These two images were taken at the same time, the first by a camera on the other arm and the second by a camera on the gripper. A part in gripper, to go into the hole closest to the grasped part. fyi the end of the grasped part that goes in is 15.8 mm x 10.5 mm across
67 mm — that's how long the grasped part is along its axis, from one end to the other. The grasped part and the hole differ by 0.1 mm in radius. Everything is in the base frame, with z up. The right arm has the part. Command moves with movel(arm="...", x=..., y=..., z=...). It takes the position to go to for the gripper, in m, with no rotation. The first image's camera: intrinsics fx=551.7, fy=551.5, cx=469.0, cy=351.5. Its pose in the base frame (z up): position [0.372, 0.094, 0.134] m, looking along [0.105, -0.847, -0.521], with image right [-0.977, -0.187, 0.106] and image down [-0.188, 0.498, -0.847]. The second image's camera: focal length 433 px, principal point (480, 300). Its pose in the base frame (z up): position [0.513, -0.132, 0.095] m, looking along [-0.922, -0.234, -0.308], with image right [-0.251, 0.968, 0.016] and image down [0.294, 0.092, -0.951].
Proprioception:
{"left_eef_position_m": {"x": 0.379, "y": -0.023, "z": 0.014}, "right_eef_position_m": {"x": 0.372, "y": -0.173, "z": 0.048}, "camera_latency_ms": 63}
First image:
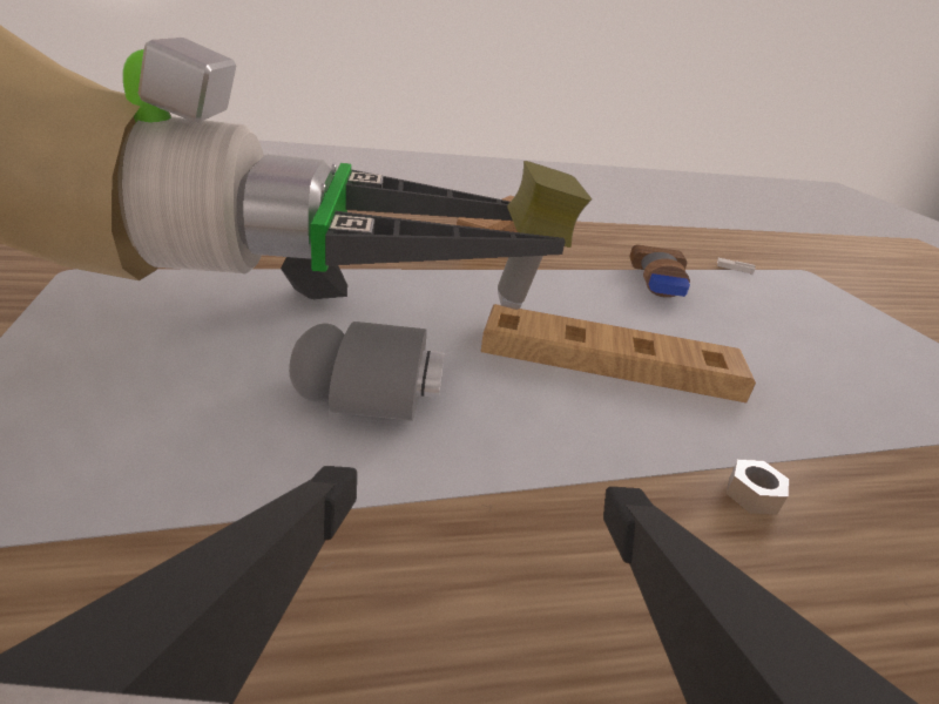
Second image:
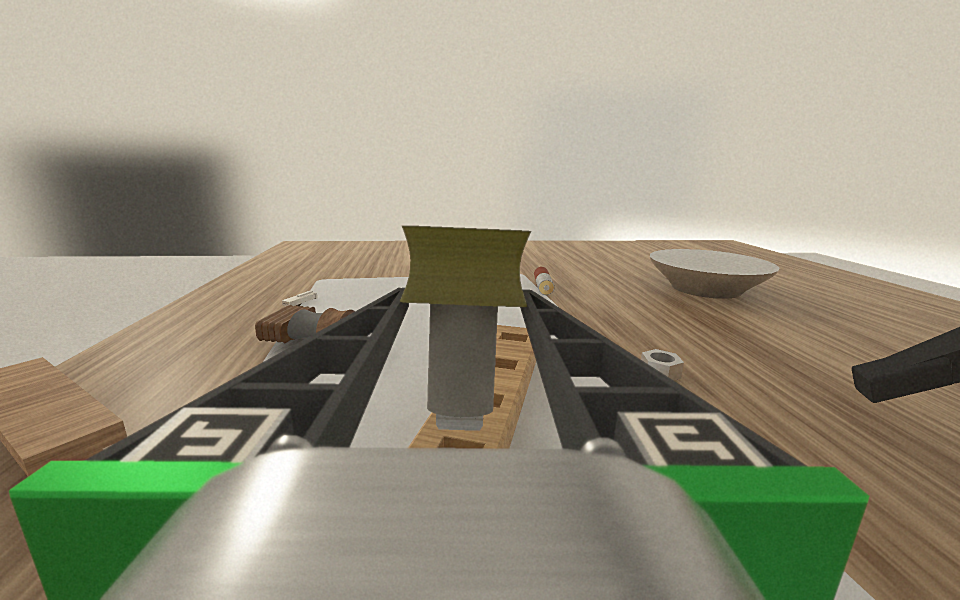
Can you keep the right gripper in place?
movel(arm="right", x=0.372, y=-0.173, z=0.048)

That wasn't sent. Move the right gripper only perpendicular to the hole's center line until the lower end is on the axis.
movel(arm="right", x=0.370, y=-0.174, z=0.048)
